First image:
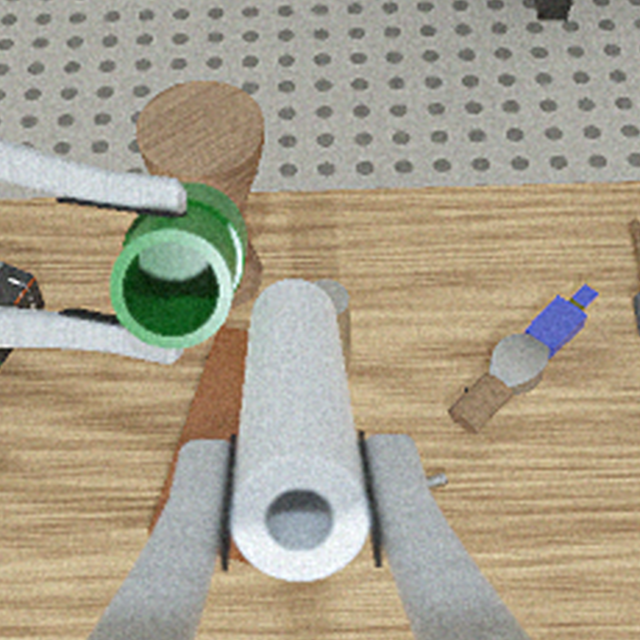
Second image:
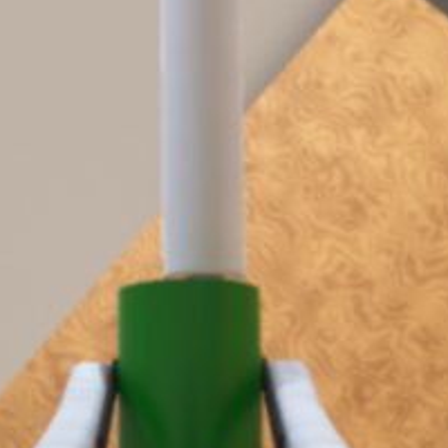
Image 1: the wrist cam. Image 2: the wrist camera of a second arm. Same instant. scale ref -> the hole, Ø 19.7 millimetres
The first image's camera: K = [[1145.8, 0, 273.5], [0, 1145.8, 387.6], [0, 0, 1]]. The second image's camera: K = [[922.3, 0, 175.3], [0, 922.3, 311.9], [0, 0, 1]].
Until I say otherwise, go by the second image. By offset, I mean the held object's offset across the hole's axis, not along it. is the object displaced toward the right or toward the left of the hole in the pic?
toward the right
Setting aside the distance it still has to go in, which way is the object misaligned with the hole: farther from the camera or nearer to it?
Farther
